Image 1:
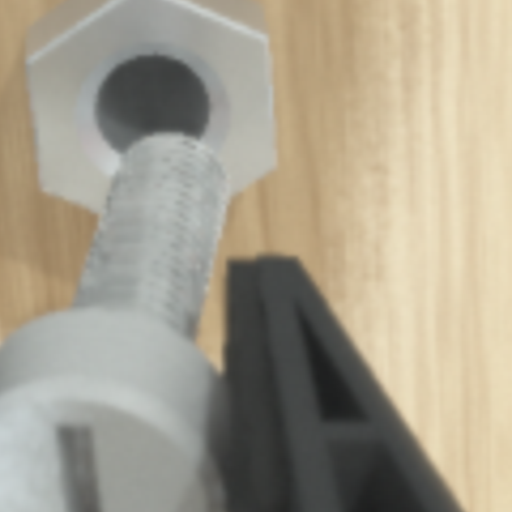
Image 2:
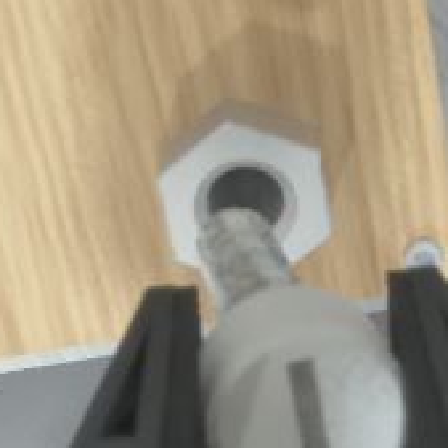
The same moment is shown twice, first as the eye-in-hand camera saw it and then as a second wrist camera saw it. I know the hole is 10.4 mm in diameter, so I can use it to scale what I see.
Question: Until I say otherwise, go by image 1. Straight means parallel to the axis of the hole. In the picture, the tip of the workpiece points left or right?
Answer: right
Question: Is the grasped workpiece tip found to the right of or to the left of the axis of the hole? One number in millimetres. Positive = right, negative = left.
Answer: 1.3
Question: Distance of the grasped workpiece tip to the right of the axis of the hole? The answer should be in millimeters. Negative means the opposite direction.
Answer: 1.3
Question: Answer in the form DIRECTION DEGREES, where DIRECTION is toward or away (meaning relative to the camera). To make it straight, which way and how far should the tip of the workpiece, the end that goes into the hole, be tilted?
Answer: away 5
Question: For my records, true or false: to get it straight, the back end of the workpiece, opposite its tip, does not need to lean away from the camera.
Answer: True
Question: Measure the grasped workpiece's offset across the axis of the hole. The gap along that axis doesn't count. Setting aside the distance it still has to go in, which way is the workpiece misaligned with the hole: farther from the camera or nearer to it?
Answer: Farther
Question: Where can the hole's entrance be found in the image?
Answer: (152, 116)
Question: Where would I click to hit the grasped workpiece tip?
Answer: (172, 183)
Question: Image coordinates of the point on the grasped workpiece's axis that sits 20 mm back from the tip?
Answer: (137, 307)
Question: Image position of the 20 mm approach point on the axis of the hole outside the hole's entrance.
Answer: (158, 207)
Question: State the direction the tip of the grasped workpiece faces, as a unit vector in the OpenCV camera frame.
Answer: [0.16, -0.55, 0.82]
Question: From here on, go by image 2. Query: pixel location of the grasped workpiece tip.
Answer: (234, 244)
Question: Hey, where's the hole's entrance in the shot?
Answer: (245, 208)
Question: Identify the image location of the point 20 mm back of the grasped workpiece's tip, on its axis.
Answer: (262, 310)
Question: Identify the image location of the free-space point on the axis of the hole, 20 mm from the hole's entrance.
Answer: (246, 283)
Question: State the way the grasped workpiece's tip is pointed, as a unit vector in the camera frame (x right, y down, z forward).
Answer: [-0.15, -0.24, 0.96]
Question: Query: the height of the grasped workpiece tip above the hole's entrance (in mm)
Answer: 12.4 mm
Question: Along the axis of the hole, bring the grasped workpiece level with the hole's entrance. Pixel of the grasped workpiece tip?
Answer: (234, 200)
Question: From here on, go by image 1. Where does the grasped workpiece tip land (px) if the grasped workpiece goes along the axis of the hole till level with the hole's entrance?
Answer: (168, 128)
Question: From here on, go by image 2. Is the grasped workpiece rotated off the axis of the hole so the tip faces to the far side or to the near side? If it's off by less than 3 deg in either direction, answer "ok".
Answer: far side
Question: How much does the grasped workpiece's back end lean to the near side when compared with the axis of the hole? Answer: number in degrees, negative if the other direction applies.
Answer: 6
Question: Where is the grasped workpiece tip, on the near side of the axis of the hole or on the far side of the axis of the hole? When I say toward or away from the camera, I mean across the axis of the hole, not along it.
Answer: near side
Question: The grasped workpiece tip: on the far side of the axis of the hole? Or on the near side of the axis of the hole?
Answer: near side
